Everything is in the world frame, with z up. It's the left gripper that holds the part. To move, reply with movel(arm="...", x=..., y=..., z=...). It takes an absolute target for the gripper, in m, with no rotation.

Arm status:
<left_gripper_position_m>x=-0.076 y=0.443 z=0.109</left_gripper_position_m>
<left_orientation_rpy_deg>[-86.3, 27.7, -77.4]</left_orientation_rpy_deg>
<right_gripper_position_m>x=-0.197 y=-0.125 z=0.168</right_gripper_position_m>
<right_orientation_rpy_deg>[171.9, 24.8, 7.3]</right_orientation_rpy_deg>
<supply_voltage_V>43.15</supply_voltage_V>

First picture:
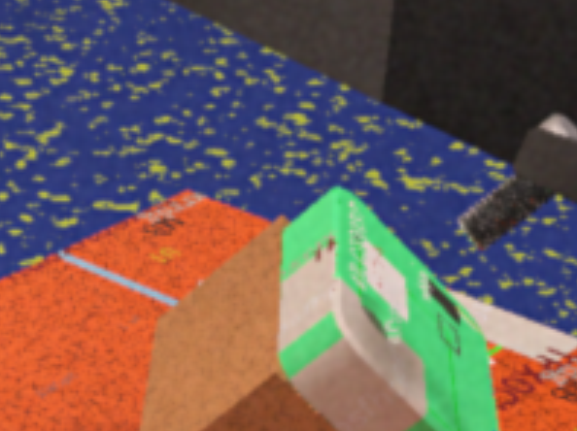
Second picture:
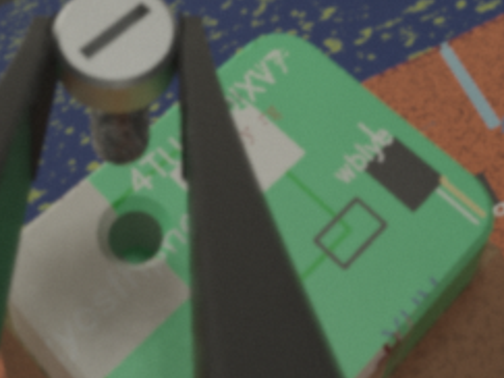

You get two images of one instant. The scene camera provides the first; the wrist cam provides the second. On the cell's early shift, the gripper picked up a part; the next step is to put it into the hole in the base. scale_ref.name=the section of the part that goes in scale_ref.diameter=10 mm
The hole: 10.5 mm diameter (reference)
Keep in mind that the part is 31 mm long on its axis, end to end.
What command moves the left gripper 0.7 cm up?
movel(arm="left", x=-0.076, y=0.443, z=0.116)
